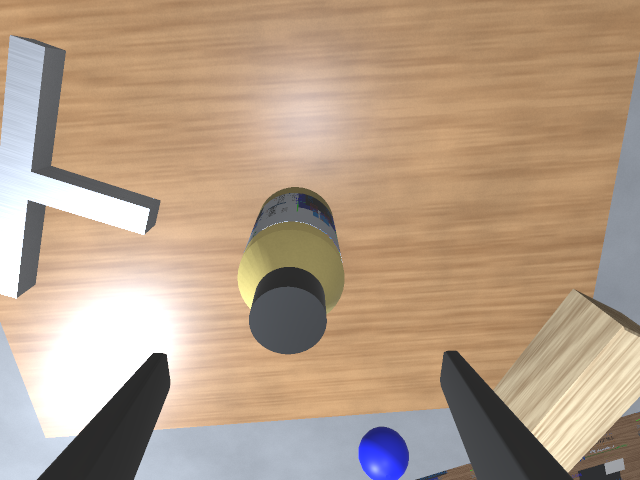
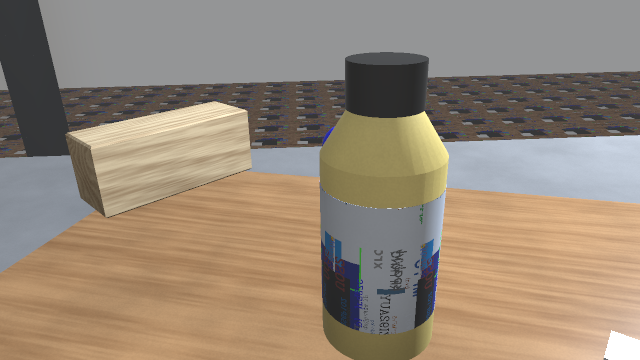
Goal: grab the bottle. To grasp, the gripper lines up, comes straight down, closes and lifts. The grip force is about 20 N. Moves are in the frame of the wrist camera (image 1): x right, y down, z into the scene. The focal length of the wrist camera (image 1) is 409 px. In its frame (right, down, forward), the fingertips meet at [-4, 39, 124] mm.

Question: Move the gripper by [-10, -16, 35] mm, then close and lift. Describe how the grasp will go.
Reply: It's held firmly, and lifts cleanly.
